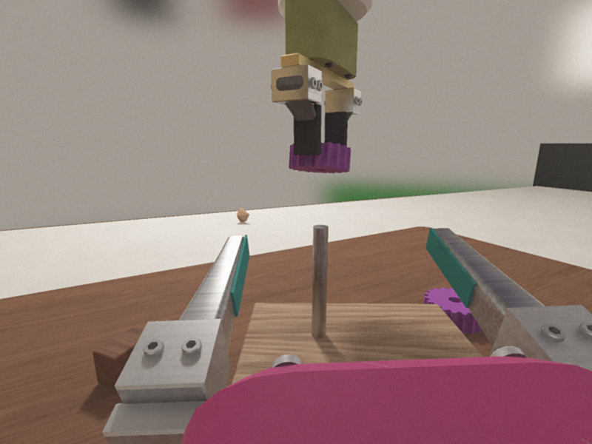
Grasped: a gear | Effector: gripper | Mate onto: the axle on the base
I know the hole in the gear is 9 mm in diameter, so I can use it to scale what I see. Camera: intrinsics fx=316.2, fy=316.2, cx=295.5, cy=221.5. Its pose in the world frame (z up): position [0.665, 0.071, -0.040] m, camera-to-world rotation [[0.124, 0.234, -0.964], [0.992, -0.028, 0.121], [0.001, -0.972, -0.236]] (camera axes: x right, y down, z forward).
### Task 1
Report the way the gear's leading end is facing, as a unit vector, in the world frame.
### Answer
[0.17, -0.08, -0.98]
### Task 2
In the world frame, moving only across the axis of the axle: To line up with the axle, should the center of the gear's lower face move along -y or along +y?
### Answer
-y
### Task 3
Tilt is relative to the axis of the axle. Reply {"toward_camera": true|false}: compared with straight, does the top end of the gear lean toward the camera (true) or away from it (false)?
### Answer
{"toward_camera": false}
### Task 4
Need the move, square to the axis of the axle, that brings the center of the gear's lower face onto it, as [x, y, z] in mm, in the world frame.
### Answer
[64.1, -11.2, 0.0]
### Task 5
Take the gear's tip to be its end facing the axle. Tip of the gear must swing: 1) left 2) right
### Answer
2
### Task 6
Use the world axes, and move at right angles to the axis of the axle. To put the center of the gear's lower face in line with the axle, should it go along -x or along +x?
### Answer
+x
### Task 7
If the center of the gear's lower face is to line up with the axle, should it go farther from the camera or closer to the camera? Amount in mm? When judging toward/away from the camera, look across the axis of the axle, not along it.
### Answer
Closer, 65 mm
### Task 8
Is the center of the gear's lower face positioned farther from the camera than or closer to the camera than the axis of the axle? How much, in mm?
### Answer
Farther, 65 mm
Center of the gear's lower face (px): (318, 169)
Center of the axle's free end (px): (320, 226)
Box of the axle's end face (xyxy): [313, 224, 328, 228]
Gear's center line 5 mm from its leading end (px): (319, 162)
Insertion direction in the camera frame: [0.00, 0.97, 0.24]
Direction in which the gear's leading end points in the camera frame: [-0.06, 1.00, 0.05]
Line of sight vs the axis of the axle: 76°
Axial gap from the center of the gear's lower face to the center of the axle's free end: 23 mm
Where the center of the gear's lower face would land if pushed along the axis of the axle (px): (318, 203)
